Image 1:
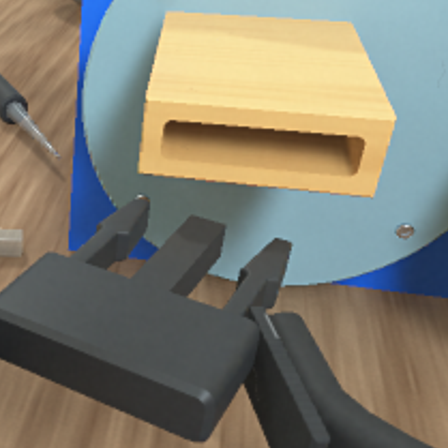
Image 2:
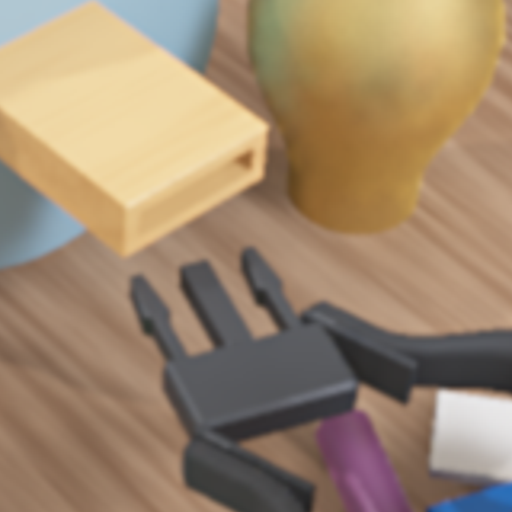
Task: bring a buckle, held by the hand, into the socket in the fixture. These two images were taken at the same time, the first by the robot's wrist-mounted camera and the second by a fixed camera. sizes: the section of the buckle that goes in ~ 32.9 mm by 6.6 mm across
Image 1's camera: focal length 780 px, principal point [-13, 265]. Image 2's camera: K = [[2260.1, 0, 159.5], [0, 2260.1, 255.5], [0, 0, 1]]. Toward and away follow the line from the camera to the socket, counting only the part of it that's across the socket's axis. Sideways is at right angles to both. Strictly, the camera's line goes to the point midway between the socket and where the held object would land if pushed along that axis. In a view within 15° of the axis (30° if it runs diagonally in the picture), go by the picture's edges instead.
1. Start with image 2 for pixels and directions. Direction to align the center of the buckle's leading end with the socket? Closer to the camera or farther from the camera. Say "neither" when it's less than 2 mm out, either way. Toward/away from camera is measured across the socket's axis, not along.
closer

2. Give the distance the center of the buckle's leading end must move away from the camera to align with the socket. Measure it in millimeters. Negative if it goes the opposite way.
-7.5

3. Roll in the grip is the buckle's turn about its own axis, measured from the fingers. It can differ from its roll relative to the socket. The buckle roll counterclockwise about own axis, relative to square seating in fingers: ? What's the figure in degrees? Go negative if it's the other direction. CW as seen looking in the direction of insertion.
0

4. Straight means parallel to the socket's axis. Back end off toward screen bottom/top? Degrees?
Toward screen bottom, 16°

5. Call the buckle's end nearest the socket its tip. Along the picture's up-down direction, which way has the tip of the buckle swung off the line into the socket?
Upward

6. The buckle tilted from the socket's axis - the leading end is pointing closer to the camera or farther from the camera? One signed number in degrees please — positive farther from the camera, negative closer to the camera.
13

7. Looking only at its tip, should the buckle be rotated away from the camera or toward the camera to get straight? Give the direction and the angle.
Toward the camera, 13°

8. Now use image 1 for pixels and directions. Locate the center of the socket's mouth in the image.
[259, 148]

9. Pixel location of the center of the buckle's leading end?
[206, 234]

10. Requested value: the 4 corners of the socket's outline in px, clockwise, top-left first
[164, 119], [367, 137], [356, 177], [159, 158]

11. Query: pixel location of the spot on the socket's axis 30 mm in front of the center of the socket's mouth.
[266, 231]

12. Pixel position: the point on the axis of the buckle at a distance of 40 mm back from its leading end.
[105, 349]

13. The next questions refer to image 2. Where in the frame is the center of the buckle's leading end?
[192, 271]

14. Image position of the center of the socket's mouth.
[196, 191]

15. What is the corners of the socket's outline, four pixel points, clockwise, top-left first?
[139, 212], [254, 146], [252, 172], [137, 238]

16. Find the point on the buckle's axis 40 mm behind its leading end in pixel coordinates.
[266, 397]

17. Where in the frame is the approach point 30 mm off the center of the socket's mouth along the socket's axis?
[293, 265]

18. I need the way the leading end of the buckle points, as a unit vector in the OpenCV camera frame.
[-0.37, -0.65, 0.66]

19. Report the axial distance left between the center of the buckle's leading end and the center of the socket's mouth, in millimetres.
7.0 mm

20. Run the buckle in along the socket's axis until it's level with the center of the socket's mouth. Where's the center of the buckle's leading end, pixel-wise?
[170, 254]

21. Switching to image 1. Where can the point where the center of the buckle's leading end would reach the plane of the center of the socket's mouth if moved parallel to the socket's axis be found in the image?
[207, 216]
